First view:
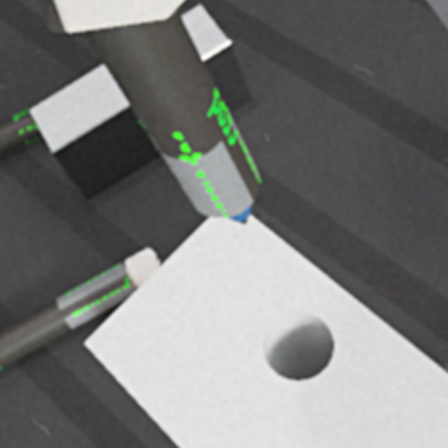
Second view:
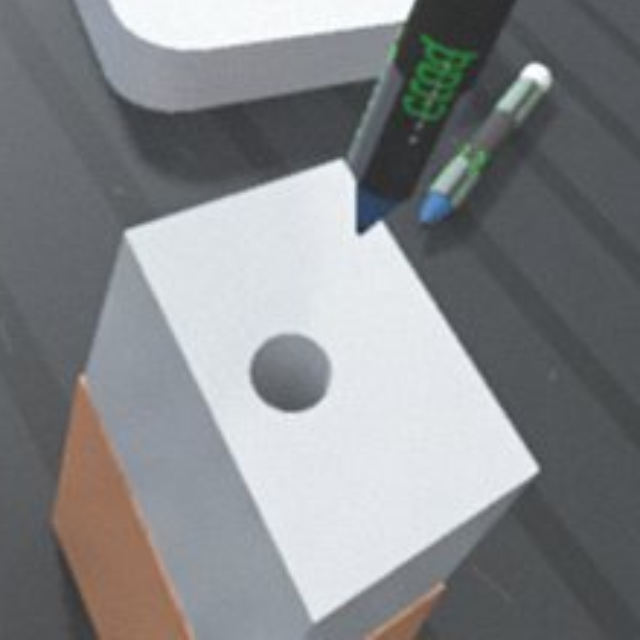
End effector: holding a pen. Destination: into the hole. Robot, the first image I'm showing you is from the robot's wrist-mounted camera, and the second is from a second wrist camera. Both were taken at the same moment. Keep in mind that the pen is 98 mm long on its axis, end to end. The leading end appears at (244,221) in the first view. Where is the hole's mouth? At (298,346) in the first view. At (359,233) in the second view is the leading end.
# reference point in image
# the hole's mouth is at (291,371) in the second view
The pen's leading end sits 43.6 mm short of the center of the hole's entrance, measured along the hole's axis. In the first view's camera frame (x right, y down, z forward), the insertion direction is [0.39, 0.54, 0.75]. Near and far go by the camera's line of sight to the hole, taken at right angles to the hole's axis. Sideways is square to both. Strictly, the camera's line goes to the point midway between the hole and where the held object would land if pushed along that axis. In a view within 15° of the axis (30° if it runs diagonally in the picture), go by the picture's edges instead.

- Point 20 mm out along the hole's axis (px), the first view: (274,304)
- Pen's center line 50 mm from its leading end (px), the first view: (148,50)
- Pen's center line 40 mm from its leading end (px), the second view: (458,13)
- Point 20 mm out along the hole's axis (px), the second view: (325,304)
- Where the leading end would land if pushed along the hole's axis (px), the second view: (279,393)
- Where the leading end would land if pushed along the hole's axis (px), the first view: (301,326)
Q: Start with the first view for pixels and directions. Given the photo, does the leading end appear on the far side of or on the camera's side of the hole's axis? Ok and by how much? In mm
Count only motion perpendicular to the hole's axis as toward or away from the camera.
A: Far side, 3.2 mm
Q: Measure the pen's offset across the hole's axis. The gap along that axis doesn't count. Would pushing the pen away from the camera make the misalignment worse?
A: Yes
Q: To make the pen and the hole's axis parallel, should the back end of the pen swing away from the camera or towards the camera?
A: Away
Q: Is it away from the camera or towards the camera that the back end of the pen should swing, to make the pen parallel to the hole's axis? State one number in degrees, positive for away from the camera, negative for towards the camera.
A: 3
